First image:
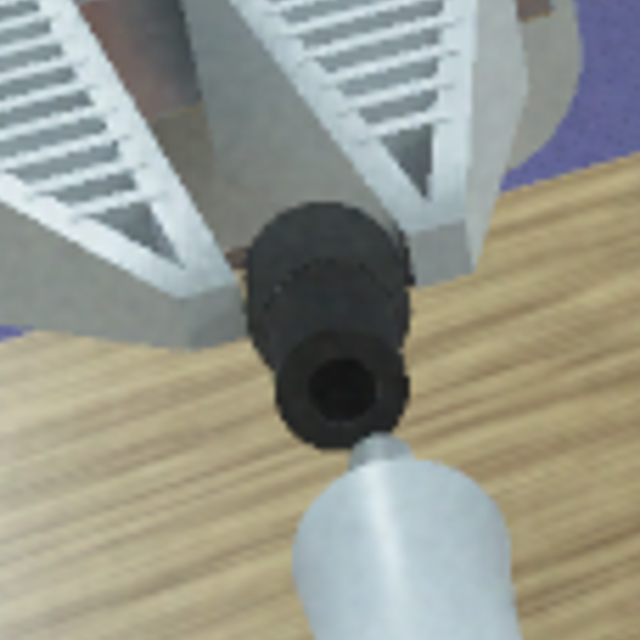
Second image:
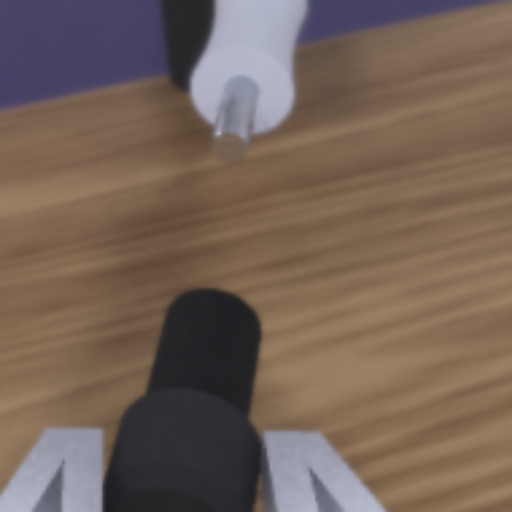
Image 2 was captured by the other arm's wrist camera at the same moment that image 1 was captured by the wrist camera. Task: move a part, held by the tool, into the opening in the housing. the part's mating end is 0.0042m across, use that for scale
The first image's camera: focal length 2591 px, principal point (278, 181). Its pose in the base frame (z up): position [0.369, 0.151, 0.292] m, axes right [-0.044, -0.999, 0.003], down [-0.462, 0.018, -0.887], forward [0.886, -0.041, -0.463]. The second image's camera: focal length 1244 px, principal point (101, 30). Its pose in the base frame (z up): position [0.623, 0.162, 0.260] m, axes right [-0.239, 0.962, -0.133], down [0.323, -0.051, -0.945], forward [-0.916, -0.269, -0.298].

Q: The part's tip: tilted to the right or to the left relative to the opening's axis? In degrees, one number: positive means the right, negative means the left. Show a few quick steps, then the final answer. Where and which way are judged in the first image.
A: Tip at (381, 465)
20 mm back along its center line: (415, 625)
If it were straight, that would be at (412, 623)
The difference has a component of 2.1 px to the right
At about 18.99 px/mm, that's 2.1 / 18.99 = 0.1 mm
Its rear end leans asin(0.1 / 20) = 0° that way
=> 0
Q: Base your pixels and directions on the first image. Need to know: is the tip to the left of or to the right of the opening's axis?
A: Right
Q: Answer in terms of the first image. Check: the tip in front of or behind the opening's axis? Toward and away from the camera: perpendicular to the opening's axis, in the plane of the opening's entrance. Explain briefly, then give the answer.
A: The first image: tip at (381, 465), opening at (342, 391)
The second image: tip at (229, 148), opening at (213, 326)
Let g be the gap along the axis, d the offset away from the first image's camera, and s the offset to the right in the first image
s ≈ 1.6 mm
In the first image it looks 4.8 mm out along the axis: 0.39 g + 0.92 d - 0.01 s = 4.8
In the second image it looks 19.1 mm out along the axis: 0.67 g - 0.73 d - 0.08 s = 19.1
Solving: g = 23.5 mm, d = -4.7 mm
=> In front
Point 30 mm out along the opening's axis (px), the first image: (376, 591)
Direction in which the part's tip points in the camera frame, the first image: [-0.05, -0.32, 0.95]
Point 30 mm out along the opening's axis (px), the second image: (248, 152)
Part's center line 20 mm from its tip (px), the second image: (248, 59)
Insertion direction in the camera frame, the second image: [-0.21, 0.47, -0.86]
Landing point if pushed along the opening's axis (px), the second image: (197, 285)
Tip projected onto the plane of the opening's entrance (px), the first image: (353, 323)
